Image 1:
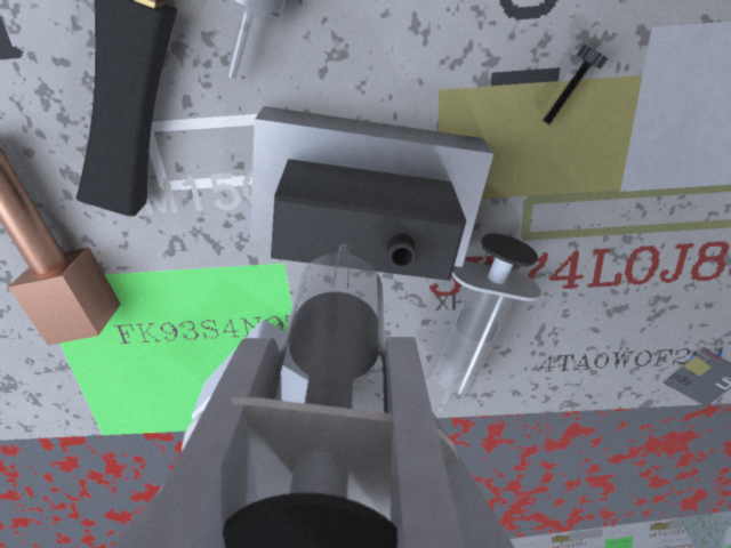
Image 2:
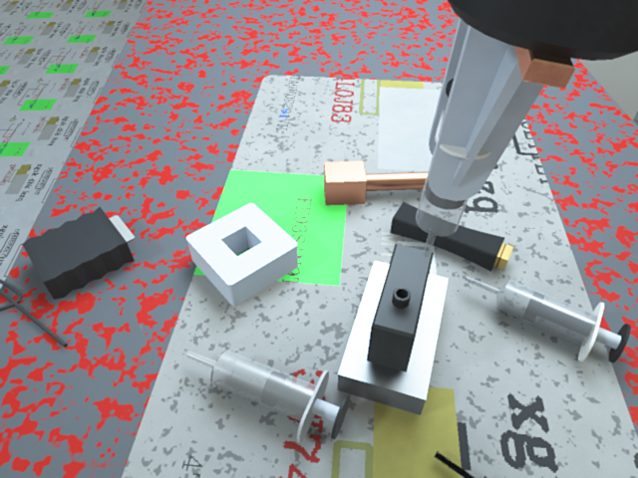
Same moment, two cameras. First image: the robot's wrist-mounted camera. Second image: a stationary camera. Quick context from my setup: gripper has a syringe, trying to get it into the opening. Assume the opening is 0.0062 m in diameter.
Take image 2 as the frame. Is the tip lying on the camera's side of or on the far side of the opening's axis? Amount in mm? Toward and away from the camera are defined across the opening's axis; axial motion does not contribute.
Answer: 18 mm to the far side

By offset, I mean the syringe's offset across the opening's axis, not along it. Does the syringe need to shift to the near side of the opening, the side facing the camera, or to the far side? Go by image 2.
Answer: near

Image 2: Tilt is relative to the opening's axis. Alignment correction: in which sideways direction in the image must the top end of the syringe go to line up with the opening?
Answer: Left

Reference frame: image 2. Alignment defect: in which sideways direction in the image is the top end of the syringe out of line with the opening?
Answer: Right
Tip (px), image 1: [344, 248]
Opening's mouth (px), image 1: [402, 256]
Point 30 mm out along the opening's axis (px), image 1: [409, 315]
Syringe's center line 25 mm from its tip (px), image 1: [339, 294]
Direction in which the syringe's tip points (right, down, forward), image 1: [0.01, -0.46, 0.89]
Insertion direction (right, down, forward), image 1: [0.00, -0.52, 0.86]
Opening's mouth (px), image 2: [402, 293]
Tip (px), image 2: [425, 254]
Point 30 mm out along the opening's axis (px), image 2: [410, 253]
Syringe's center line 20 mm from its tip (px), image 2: [435, 226]
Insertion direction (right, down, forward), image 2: [0.01, 0.70, 0.72]
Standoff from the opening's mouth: 12 mm
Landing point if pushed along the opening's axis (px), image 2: [422, 270]
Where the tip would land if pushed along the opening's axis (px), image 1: [346, 228]
